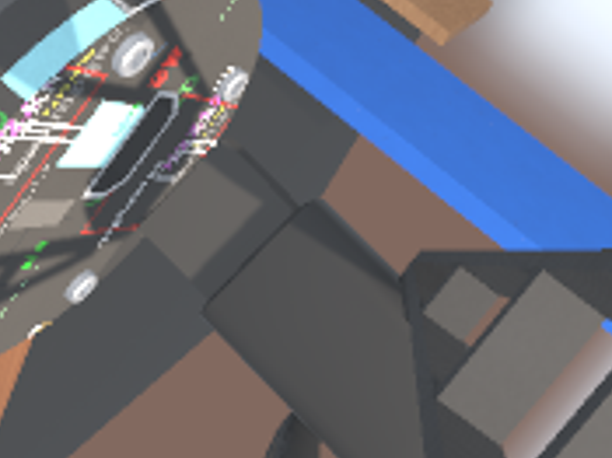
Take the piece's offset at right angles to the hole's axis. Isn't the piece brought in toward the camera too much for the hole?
Yes
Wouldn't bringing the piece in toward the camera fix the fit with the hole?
No
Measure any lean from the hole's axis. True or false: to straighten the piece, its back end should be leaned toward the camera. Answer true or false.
true
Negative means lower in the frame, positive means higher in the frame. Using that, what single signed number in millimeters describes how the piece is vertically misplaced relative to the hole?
+1 mm
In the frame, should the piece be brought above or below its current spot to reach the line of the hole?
Below
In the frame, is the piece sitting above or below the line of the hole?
Above
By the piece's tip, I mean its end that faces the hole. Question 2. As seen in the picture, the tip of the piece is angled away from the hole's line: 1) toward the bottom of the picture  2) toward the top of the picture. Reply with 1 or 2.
2
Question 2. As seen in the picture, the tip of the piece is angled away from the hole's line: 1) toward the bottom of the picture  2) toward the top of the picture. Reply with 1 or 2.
2
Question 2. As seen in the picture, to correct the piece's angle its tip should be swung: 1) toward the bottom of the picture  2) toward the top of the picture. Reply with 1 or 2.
1
